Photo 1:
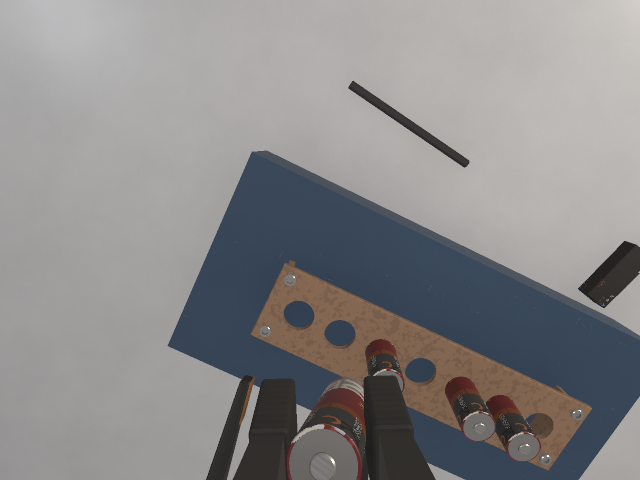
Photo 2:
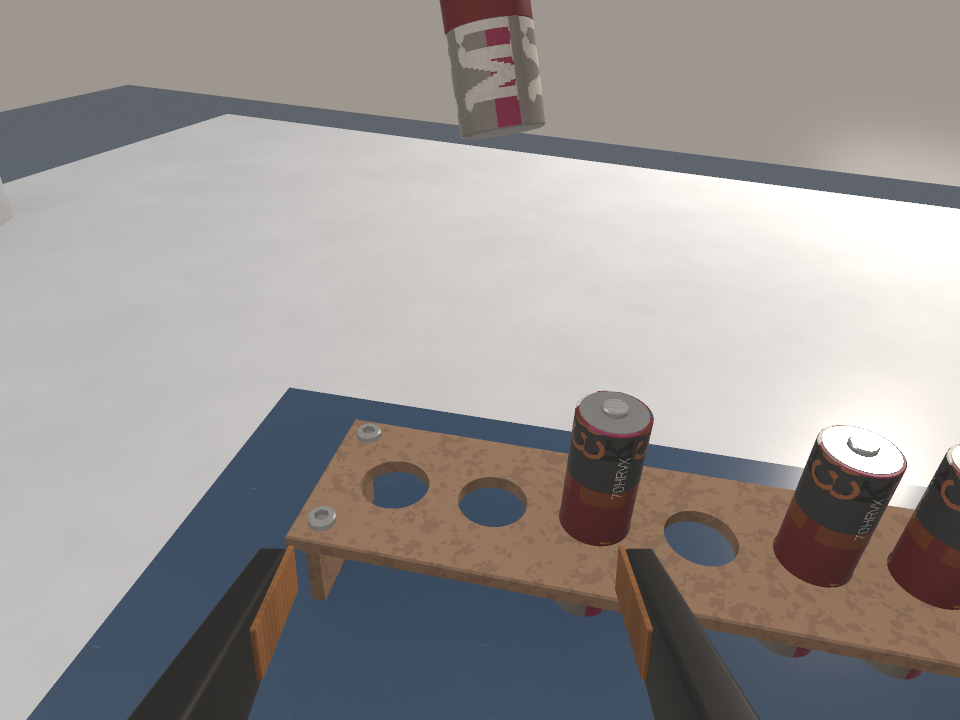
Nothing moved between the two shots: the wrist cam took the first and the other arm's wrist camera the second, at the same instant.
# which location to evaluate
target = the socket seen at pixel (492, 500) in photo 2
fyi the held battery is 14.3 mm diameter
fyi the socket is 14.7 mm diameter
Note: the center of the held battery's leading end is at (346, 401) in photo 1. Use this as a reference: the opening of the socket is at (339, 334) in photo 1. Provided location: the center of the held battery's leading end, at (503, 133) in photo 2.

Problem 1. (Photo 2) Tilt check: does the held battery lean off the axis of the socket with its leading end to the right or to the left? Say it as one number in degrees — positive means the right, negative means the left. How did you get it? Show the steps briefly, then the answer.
Leading end at (503, 133)
10 mm back along its center line: (494, 69)
If it were straight, that would be at (507, 68)
The difference has a component of 13.0 px to the left
At about 6.21 px/mm, that's 13.0 / 6.21 = 2.1 mm
Its tail end leans asin(2.1 / 10) = 12° that way, so its leading end points to the right
Answer: +12

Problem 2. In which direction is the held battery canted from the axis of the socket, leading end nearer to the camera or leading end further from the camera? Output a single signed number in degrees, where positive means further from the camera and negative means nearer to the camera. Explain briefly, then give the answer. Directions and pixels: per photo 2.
If it were straight, the held battery would be seen about 77° from end-on
It's seen about 94° from end-on
Its tail end leans 94 - 77 = 17° further from the camera, so its leading end points nearer to the camera
Answer: -17

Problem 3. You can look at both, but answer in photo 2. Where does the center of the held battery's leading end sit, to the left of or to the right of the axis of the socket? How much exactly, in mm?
Left, 2.5 mm

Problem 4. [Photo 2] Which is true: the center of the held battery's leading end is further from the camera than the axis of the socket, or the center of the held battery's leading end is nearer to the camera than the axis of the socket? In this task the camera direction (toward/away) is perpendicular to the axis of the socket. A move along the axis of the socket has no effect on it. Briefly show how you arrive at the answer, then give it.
Photo 2: leading end at (503, 133), socket at (492, 500)
Photo 1: leading end at (346, 401), socket at (339, 334)
Let g be the gap along the axis, d the offset away from photo 2's camera, and s the offset to the right in photo 2
s ≈ -2.5 mm
In photo 2 it looks 60.0 mm out along the axis: 0.71 g + 0.7 d + 0.01 s = 60.0
In photo 1 it looks 19.5 mm out along the axis: 0.42 g - 0.86 d + 0.3 s = 19.5
Solving: g = 72.7 mm, d = 12.0 mm
Answer: Further

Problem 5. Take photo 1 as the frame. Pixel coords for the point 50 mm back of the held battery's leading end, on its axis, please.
(323, 465)

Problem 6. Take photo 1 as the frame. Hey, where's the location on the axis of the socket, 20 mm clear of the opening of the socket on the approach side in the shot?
(340, 355)

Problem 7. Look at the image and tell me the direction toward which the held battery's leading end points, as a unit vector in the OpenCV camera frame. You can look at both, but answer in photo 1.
[0.15, 0.13, 0.98]

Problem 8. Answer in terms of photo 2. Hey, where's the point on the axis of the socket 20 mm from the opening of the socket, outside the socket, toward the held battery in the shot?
(497, 425)

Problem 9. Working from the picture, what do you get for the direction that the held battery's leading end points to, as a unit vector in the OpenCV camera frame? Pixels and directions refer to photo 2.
[0.15, 0.96, 0.25]

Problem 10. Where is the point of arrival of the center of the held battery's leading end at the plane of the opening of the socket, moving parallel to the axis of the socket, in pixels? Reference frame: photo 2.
(483, 462)

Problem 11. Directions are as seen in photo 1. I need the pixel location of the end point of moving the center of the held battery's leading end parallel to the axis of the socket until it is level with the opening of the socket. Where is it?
(342, 310)
